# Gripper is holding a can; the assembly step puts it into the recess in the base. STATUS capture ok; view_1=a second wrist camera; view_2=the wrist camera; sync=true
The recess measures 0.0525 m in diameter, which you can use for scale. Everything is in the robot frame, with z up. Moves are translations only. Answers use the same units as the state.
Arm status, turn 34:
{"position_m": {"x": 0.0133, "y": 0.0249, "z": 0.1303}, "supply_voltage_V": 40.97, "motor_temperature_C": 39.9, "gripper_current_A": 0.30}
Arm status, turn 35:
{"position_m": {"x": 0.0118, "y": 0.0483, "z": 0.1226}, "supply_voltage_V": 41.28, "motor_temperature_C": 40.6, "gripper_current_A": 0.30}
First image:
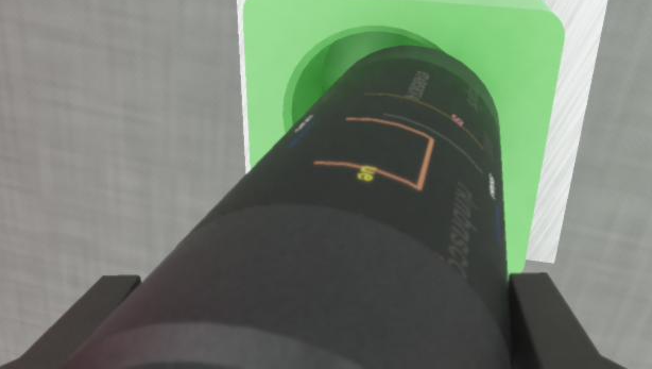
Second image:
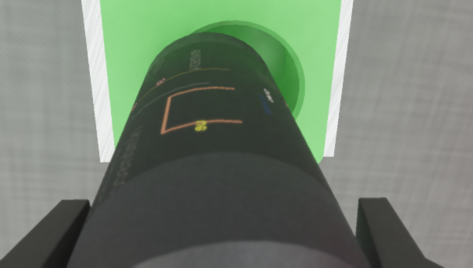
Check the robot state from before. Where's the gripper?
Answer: {"x": 0.0118, "y": 0.0483, "z": 0.1226}
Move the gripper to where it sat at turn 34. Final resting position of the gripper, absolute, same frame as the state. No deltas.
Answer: {"x": 0.0133, "y": 0.0249, "z": 0.1303}
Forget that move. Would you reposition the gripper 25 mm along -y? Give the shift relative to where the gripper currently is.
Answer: {"x": 0.0000, "y": -0.0250, "z": 0.0000}
